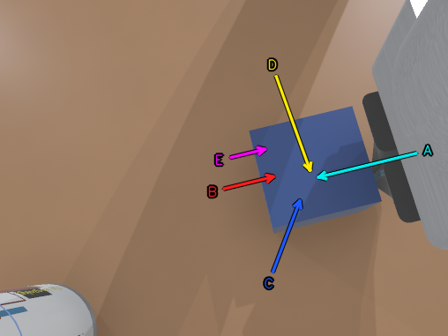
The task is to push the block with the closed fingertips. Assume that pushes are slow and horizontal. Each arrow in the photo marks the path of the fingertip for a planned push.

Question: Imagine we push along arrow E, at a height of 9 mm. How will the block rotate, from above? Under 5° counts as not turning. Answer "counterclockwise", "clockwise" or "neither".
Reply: clockwise
